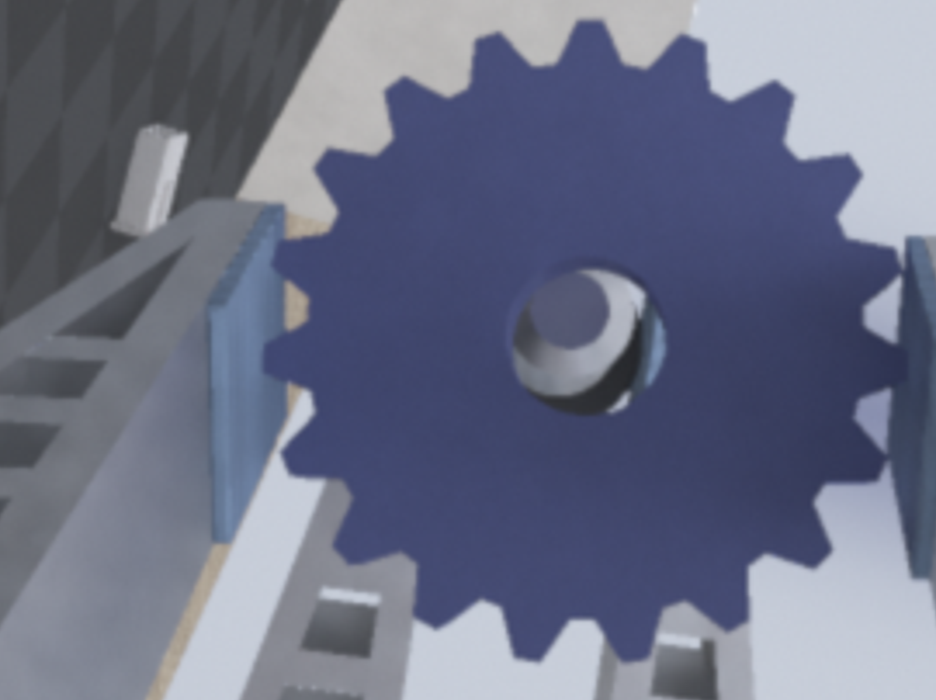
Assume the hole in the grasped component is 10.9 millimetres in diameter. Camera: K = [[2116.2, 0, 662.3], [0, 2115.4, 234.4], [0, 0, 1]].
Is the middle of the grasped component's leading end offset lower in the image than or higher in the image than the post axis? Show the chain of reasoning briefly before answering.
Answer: Leading end at (588, 345), post at (570, 310)
Gap along the axis ≈ 12.2 mm
Pushed straight on, it lands at (580, 359)
Its miss has a component of 49.2 px toward the bottom of the picture
Scale that way ≈ 12.89 px/mm
Offset = 49.2 / 12.89 = 3.8 mm
So: Lower

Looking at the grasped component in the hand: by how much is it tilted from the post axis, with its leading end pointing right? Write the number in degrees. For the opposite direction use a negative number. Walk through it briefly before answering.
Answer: Leading end at (588, 345)
10 mm back along its center line: (584, 332)
If it were straight, that would be at (596, 332)
The difference has a component of 11.7 px left
At about 14.95 px/mm, that's 11.7 / 14.95 = 0.8 mm
Its rear end leans asin(0.8 / 10) = 5° that way, so its leading end points right
So: 5

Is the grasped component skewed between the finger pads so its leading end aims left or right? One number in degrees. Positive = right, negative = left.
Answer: 0

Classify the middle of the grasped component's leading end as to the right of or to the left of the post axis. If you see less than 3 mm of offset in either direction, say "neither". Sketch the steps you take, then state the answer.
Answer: Leading end at (588, 345), post at (570, 310)
Gap along the axis ≈ 12.2 mm
Pushed straight on, it lands at (580, 359)
Its miss has a component of 10.4 px right
Scale that way ≈ 12.93 px/mm
Offset = 10.4 / 12.93 = 0.8 mm
So: neither

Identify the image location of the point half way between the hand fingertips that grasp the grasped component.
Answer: (591, 326)

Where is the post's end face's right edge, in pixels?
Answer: (610, 310)

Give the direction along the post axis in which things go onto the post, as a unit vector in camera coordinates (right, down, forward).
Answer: [-0.09, 0.14, 0.99]

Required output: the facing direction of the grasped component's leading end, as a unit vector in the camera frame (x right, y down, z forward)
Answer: [-0.01, 0.14, 0.99]

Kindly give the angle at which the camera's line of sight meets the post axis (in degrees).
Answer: 6°

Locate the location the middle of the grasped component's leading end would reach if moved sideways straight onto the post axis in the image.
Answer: (577, 292)
